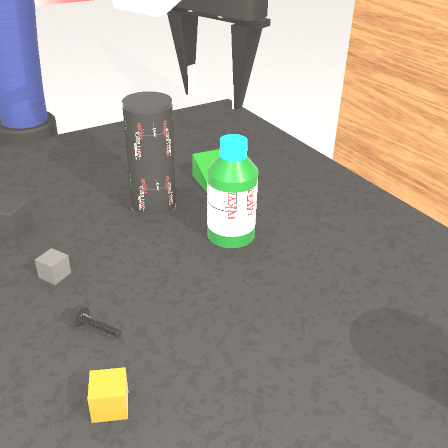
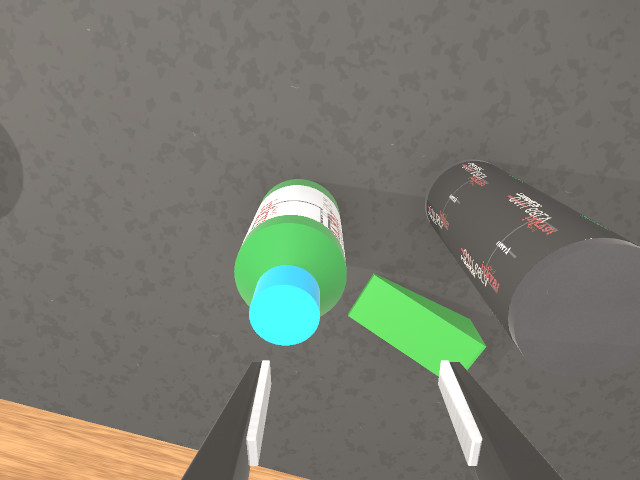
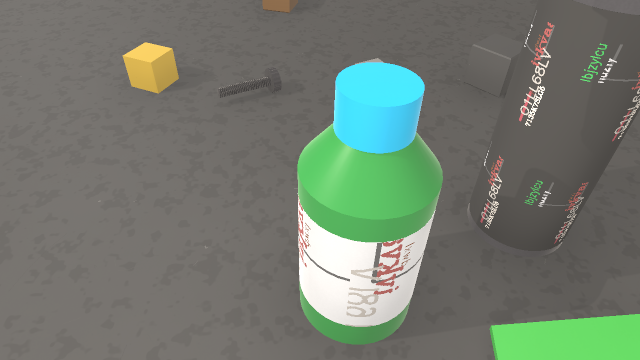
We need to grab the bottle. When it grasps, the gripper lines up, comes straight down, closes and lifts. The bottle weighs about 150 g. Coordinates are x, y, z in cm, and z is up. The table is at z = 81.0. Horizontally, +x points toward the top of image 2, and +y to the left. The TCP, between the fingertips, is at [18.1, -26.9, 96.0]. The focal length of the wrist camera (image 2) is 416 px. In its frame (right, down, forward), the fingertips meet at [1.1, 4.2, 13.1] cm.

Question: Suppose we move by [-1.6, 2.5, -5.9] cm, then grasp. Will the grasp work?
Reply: No.

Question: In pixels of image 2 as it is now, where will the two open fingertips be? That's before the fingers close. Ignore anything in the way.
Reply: [232, 313] and [347, 313]

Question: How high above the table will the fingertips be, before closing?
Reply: 9.1 cm
